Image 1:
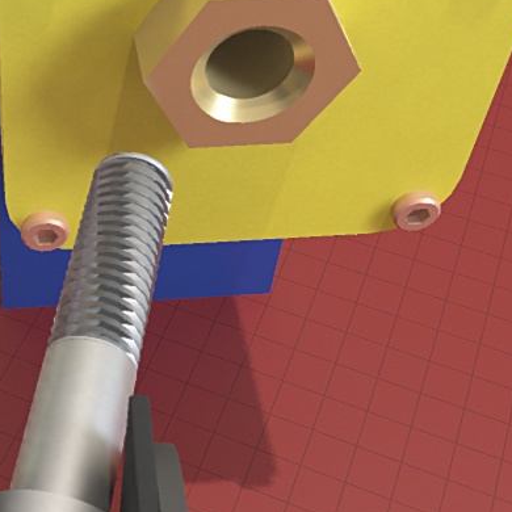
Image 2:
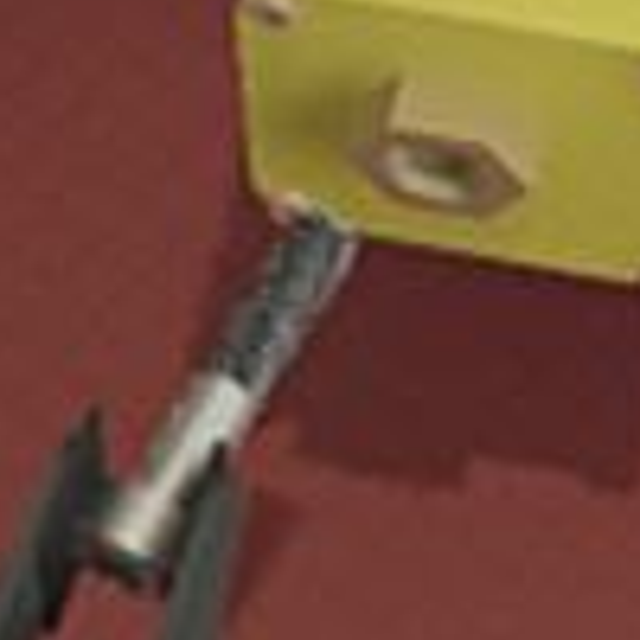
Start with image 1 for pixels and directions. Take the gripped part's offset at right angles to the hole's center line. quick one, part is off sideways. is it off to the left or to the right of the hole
to the left
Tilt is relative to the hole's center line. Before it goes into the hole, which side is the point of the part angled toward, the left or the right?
It's angled toward the right.
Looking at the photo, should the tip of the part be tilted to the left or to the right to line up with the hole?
To the left.
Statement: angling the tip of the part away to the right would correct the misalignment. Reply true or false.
false
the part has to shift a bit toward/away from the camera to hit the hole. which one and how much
toward, 6 mm
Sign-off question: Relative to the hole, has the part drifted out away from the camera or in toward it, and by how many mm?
Out away from the camera, 6 mm
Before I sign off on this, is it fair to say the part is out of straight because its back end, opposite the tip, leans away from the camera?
No
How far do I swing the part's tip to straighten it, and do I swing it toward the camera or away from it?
5°, toward the camera
